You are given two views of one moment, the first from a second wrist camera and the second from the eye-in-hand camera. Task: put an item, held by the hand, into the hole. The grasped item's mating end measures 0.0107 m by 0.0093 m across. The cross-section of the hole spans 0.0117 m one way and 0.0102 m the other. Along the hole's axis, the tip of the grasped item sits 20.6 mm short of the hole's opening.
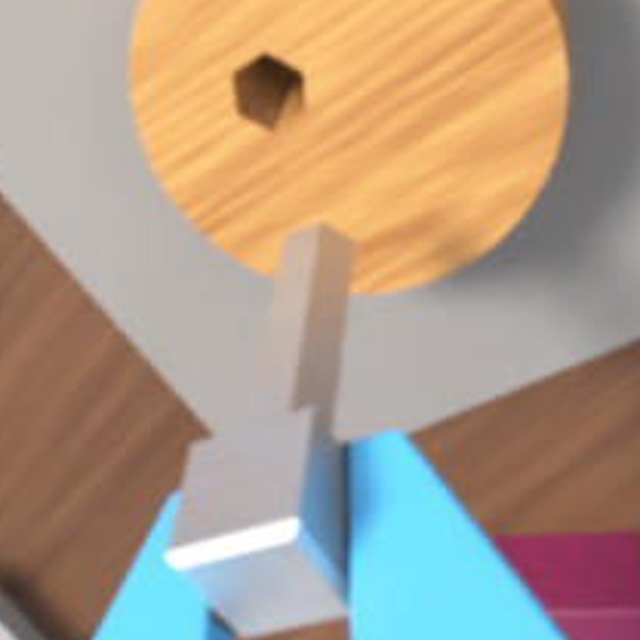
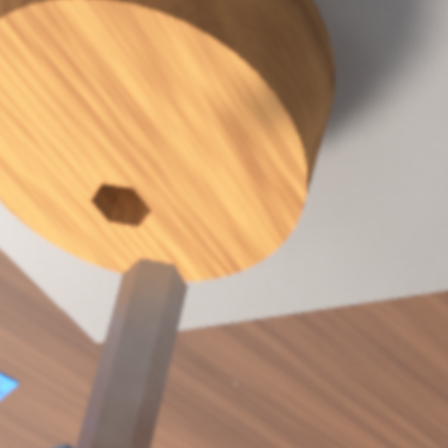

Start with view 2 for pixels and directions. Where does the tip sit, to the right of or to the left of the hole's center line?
right
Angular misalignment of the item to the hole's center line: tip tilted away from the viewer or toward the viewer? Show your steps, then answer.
Tip at x=155, y=279
30 mm back along its center line: x=114, y=442
If it were straight, that would be at x=98, y=443
The difference has a component of 5.9 px toward the viewer
At about 2.71 px/mm, that's 5.9 / 2.71 = 2.2 mm
Its rear end leans asin(2.2 / 30) = 4° that way, so its tip points away from the viewer
Answer: away
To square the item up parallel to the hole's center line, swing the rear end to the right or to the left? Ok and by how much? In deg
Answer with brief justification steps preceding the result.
Tip at x=155, y=279
30 mm back along its center line: x=114, y=442
If it were straight, that would be at x=98, y=443
The difference has a component of 13.9 px to the right
At about 6.77 px/mm, that's 13.9 / 6.77 = 2.1 mm
Its rear end leans asin(2.1 / 30) = 4° that way, so its tip points to the left
Answer: left, 4°
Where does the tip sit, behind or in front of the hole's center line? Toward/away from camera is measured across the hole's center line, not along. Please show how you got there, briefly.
View 2: tip at x=155, y=279, hole at x=120, y=205
View 1: tip at x=318, y=254, hole at x=269, y=93
Let g be the gap along the axis, d the offset away from view 2's camera, and s the offset to the right in view 2
s ≈ 9.7 mm
In view 2 it looks 8.3 mm out along the axis: 0.79 g + 0.61 d - 0.02 s = 8.3
In view 1 it looks 14.3 mm across the axis (right is positive): -0.98 d + 0.18 s = 14.3
Solving: g = 20.6 mm, d = -12.8 mm
Answer: in front
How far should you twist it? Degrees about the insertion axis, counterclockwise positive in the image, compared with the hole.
+8
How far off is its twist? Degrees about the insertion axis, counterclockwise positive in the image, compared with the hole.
-8
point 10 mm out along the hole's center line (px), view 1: x=255, y=125
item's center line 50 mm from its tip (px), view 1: x=273, y=543
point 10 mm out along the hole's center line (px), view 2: x=104, y=250
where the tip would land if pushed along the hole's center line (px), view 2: x=189, y=179
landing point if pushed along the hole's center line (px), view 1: x=340, y=180
